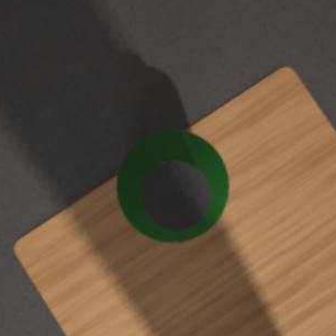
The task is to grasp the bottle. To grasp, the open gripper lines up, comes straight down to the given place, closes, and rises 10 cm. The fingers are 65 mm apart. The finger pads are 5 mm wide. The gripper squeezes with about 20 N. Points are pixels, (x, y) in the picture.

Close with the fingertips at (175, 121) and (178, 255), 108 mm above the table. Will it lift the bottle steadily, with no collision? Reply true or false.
true
